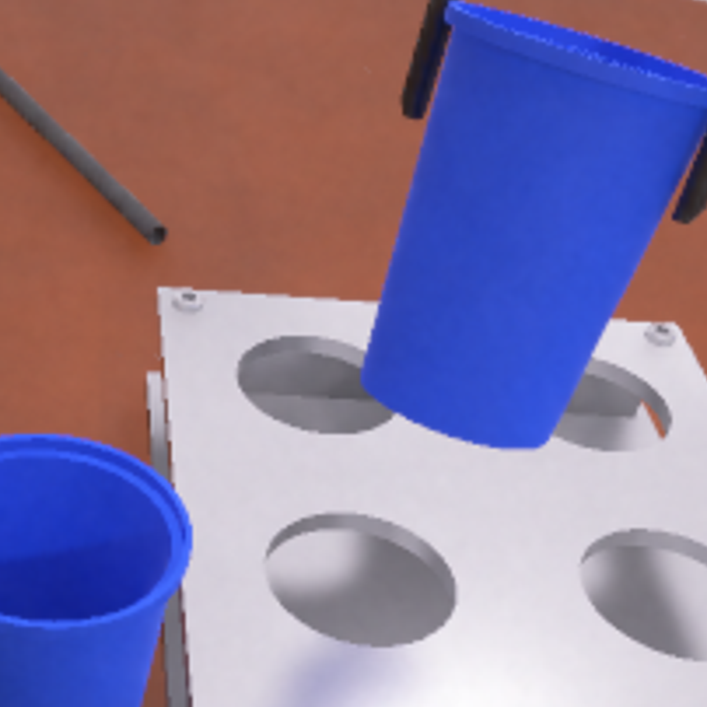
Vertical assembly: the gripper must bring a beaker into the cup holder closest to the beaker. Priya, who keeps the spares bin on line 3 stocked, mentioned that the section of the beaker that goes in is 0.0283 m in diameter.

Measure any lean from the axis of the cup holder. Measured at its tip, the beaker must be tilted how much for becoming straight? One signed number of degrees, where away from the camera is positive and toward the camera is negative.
+16°
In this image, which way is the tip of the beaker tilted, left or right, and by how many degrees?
Left, 4 degrees
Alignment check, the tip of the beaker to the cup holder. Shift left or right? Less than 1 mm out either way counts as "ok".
left
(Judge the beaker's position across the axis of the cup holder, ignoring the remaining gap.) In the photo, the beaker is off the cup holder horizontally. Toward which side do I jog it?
The left side
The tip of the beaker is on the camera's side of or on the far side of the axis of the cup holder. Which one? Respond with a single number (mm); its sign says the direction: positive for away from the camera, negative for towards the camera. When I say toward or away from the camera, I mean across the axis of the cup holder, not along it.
+4.1
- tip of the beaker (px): (454, 404)
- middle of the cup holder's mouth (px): (360, 576)
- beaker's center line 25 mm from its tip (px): (518, 236)
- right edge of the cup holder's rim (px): (456, 604)
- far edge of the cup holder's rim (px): (378, 518)
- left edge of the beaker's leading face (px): (360, 372)
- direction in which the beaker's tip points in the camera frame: [-0.26, 0.85, 0.46]
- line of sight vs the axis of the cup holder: 49 degrees
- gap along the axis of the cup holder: 32.5 mm
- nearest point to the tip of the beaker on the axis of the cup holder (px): (407, 409)
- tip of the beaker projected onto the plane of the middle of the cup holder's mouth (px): (403, 571)
